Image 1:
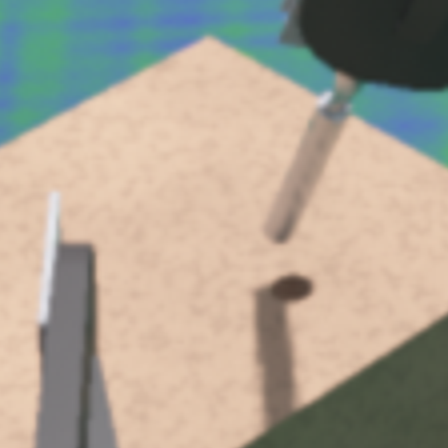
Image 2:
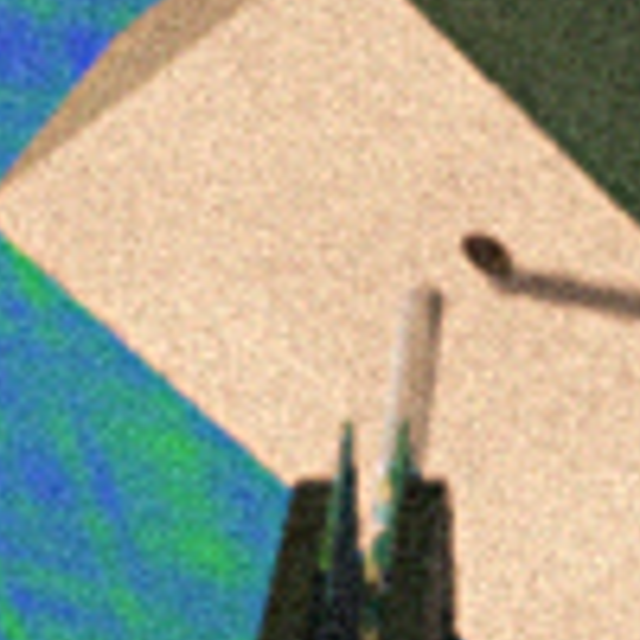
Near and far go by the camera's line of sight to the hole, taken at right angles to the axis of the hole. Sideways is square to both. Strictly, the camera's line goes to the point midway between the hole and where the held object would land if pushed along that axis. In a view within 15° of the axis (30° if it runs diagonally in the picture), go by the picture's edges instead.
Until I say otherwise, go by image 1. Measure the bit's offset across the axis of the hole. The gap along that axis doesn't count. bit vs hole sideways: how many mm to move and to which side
1.2 mm, right

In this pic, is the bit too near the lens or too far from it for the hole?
Too far

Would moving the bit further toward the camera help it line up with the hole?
Yes

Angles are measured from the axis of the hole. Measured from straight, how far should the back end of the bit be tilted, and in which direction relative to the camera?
24.1°, away from the camera

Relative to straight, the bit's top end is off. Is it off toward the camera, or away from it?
toward

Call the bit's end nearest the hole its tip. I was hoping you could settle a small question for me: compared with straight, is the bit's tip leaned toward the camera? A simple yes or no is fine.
No

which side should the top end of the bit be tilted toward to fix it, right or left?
left

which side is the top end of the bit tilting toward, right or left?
right
